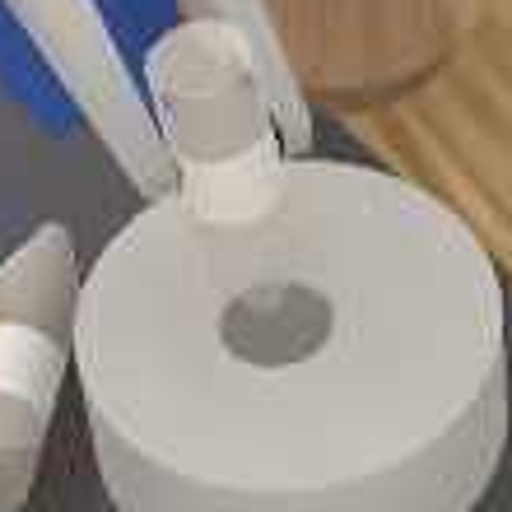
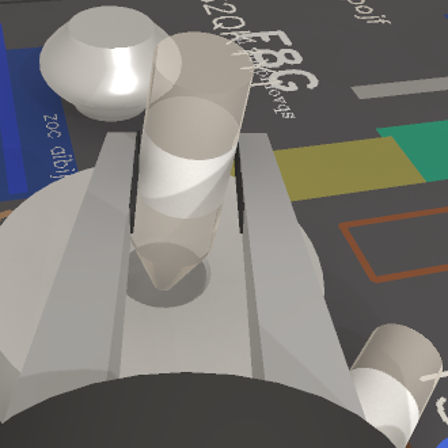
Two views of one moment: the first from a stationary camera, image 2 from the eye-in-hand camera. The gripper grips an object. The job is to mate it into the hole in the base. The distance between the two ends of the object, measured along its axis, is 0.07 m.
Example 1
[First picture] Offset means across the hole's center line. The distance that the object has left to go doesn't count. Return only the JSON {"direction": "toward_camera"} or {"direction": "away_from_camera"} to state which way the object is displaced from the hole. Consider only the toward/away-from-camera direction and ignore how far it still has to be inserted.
{"direction": "away_from_camera"}
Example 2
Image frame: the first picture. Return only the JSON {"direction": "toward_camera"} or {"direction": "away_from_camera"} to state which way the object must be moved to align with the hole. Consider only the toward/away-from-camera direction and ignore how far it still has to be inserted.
{"direction": "toward_camera"}
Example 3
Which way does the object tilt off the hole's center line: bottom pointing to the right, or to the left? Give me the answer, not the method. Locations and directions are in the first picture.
Right
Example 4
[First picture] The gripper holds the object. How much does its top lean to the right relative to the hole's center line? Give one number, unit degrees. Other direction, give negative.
-5
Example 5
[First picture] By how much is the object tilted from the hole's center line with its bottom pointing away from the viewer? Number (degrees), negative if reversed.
-3
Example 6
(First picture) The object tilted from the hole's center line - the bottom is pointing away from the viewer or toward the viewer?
Toward
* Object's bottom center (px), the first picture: [267, 304]
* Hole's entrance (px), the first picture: [276, 320]
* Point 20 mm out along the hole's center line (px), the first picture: [267, 256]
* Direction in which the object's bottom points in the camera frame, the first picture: [0.13, 0.61, 0.78]
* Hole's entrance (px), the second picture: [163, 270]
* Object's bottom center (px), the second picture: [163, 282]
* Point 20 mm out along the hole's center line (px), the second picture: [166, 212]
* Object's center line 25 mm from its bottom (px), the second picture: [175, 214]
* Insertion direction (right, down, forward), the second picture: [-0.07, 0.83, 0.55]
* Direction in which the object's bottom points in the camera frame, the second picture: [-0.15, 0.78, 0.61]
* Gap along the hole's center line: 0.4 mm
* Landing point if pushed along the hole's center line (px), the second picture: [163, 283]
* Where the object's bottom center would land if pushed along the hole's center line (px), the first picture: [267, 305]
